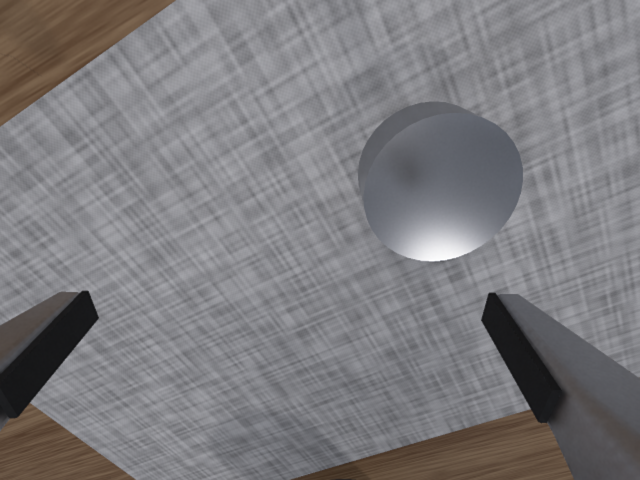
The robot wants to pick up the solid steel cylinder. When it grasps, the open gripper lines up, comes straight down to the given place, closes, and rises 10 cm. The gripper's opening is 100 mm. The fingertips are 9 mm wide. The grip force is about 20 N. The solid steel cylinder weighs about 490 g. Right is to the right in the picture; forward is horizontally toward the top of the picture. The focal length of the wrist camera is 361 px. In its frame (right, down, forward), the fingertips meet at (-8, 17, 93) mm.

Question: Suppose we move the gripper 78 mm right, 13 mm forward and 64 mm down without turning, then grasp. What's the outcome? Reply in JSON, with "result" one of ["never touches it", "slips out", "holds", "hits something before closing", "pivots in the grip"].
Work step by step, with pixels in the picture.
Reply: Open fingertips: (373, 177) and (629, 177)
Their height above the table: 10 mm
Way in: a finger hits the solid steel cylinder at (378, 180).
Answer: {"result": "hits something before closing"}

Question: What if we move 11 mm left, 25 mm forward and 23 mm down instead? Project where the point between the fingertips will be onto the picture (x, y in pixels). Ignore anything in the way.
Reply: (253, 182)
